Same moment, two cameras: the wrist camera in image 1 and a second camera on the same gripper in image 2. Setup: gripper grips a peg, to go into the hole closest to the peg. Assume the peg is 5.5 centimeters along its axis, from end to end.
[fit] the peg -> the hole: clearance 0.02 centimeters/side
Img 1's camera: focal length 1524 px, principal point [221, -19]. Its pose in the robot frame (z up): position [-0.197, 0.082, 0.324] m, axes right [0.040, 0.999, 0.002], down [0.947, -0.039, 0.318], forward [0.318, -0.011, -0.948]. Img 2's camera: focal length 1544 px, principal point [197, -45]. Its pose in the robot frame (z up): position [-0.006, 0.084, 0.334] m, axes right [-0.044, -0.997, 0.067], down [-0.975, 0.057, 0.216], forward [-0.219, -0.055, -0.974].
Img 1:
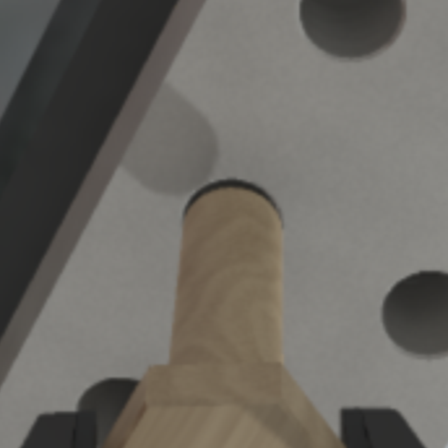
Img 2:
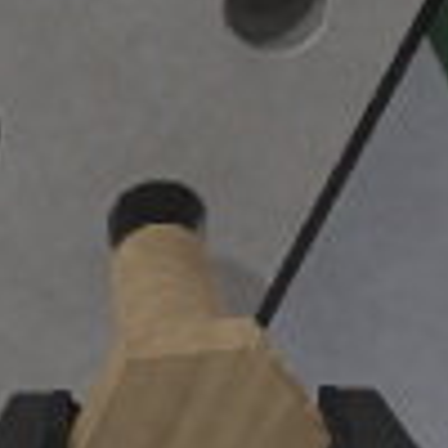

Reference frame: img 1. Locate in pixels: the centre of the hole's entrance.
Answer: [230, 225]
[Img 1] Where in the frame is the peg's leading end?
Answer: [232, 231]
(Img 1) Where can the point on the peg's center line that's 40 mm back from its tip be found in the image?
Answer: [223, 411]
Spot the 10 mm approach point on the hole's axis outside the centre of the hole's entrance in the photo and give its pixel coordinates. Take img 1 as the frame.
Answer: [231, 258]
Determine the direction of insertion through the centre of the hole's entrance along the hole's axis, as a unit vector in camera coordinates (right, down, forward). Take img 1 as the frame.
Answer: [0.00, -0.32, 0.95]
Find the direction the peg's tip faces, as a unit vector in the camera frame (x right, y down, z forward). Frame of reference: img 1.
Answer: [0.03, -0.37, 0.93]
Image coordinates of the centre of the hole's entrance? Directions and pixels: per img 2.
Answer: [160, 228]
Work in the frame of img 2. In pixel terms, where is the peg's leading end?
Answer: [161, 270]
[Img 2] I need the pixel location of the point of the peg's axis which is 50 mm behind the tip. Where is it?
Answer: [196, 437]
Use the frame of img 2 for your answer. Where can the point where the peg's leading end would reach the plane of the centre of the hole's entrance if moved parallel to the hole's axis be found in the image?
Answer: [159, 248]
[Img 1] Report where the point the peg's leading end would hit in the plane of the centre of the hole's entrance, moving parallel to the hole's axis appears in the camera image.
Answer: [231, 206]
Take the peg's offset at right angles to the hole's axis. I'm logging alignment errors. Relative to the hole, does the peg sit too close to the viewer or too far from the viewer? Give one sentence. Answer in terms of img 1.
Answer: It sits too close to the viewer.
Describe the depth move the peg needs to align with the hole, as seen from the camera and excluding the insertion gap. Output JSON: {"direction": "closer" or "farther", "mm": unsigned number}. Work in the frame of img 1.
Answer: {"direction": "farther", "mm": 3}
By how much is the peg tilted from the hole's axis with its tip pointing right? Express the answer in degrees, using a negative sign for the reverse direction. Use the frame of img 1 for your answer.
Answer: +2.0
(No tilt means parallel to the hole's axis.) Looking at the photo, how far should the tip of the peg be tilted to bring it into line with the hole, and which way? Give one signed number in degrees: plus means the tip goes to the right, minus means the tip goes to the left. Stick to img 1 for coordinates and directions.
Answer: -2.0°
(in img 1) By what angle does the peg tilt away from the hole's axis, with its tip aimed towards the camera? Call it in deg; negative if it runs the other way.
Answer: +3.1
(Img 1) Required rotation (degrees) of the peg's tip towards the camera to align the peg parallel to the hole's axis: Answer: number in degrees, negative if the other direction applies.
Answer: -3.1
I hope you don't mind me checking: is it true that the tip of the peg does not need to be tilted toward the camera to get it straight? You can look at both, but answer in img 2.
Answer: No
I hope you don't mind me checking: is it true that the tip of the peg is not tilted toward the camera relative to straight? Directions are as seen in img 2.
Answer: Yes
